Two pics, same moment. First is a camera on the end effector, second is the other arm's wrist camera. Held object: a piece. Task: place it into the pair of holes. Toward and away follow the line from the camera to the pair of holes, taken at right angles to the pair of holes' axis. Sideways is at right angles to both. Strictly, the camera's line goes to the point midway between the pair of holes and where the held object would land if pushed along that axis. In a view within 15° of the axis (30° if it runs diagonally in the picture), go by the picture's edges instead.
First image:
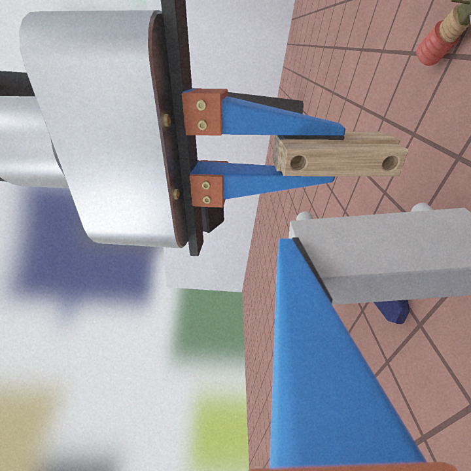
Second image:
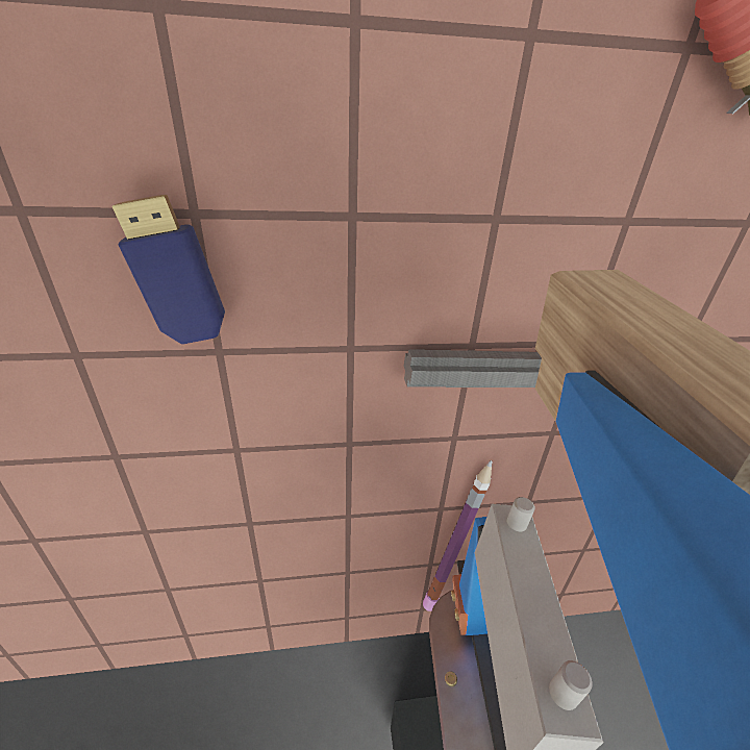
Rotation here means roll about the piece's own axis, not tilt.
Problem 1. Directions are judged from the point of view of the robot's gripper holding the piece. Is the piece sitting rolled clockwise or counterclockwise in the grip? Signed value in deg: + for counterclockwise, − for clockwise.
+4.4
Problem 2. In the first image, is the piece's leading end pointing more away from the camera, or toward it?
away
